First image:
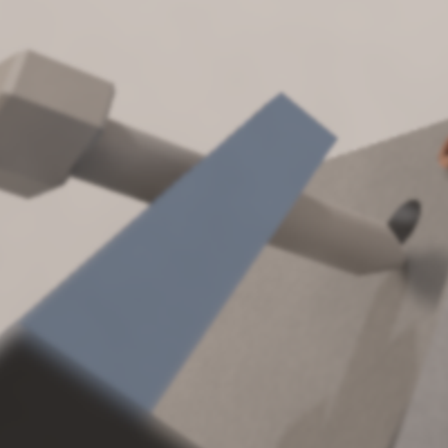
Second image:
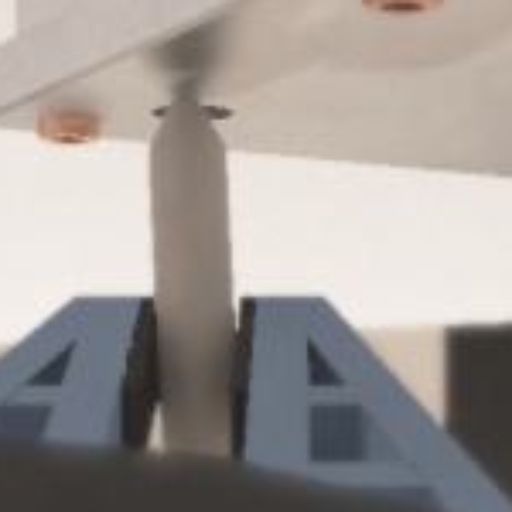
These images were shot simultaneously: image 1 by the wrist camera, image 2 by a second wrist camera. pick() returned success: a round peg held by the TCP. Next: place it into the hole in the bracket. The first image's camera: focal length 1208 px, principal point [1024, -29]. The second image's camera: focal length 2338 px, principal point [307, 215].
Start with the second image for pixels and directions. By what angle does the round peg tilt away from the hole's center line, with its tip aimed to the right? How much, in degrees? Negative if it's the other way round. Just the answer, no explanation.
-3
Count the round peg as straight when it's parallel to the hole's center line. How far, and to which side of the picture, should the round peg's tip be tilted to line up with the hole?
3° to the right
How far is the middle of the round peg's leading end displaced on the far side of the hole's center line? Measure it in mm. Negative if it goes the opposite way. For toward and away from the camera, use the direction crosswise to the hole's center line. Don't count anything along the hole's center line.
-5.0
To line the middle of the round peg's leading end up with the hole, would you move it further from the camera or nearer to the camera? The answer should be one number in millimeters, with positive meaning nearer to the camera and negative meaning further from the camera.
-5.0
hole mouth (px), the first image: [401, 225]
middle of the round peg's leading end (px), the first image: [400, 260]
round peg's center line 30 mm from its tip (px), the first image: [71, 140]
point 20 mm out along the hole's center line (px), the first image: [210, 141]
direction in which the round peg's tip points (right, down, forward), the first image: [0.56, 0.49, 0.67]
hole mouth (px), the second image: [192, 113]
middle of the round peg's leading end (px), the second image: [184, 101]
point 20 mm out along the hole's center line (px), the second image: [190, 400]
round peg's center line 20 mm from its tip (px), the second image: [199, 397]
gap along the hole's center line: 0.2 mm
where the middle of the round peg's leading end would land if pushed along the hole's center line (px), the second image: [184, 98]
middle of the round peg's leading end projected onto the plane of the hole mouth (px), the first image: [402, 261]
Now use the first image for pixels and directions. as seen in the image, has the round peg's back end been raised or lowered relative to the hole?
it's been lowered.
